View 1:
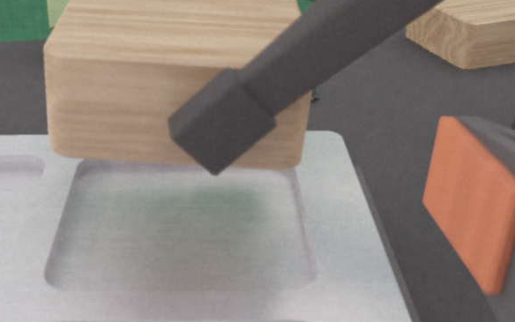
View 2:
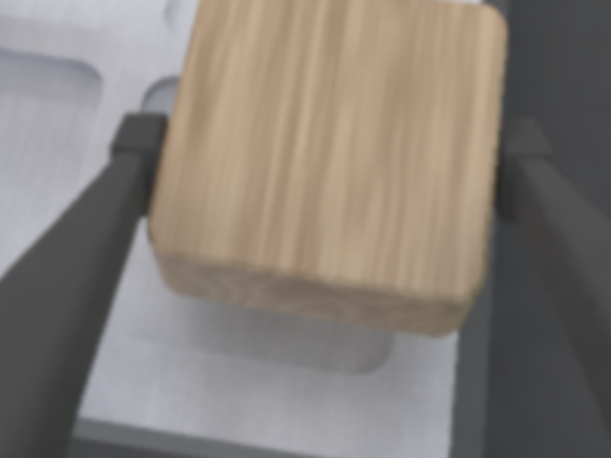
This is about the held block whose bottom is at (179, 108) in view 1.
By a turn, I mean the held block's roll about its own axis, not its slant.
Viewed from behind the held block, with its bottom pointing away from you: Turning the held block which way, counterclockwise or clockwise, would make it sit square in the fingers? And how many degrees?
counterclockwise, 8°
